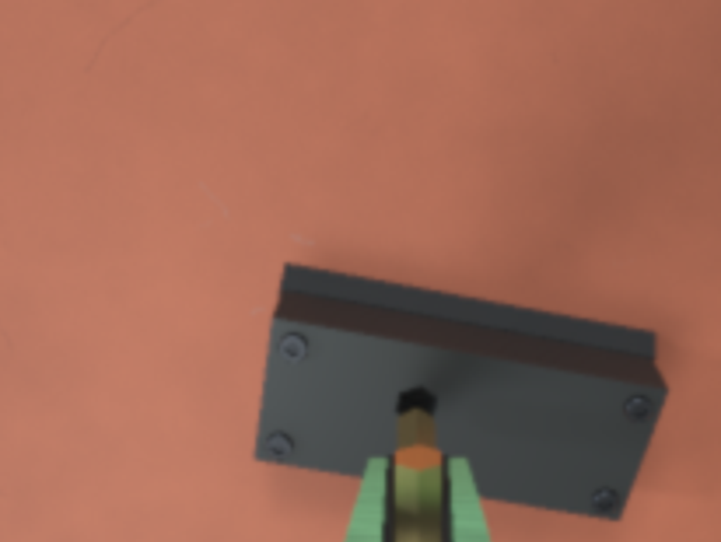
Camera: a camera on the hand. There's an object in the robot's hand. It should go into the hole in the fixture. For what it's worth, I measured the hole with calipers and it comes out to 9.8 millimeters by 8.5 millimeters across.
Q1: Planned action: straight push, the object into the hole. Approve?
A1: Not yet. Twist the object 11 deg clockwise, as seen from its back end. Then slide it straight in.
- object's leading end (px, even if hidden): (416, 426)
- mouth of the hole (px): (416, 406)
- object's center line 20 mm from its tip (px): (417, 472)
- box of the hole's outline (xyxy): [396, 387, 437, 424]
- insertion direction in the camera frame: [0.01, -0.50, 0.87]
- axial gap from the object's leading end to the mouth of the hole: 9.1 mm
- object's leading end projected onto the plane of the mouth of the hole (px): (416, 406)
